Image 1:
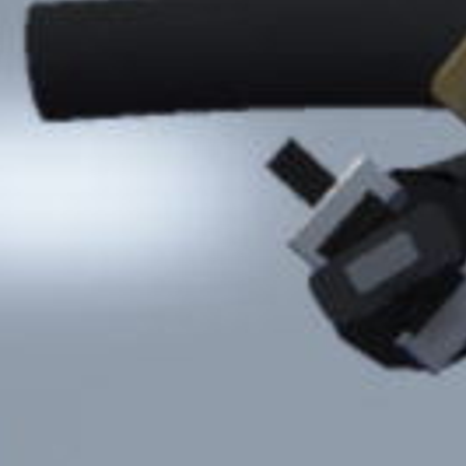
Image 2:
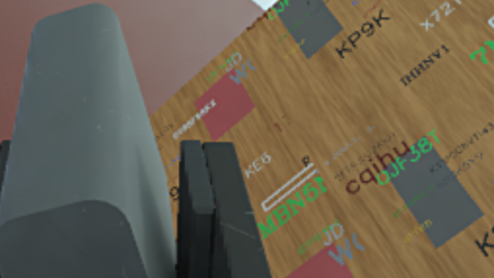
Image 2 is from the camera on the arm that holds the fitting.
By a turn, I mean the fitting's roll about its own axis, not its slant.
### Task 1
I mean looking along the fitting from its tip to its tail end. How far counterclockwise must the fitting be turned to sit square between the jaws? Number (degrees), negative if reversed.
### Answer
17
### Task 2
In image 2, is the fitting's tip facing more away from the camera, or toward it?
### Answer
away
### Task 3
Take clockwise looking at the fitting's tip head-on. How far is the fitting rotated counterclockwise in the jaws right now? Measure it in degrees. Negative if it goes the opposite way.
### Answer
-17
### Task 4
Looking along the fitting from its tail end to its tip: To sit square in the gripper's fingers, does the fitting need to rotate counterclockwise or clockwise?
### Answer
clockwise
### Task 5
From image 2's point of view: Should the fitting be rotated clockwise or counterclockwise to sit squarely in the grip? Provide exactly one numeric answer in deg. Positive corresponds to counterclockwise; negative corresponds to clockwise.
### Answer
-17
